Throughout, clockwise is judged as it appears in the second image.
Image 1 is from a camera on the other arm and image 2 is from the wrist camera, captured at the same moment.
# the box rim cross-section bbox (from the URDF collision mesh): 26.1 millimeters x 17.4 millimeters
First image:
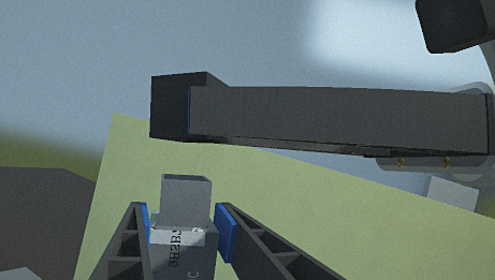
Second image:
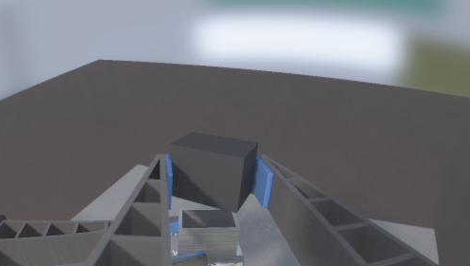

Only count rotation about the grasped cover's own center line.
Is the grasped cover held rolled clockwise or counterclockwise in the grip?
clockwise
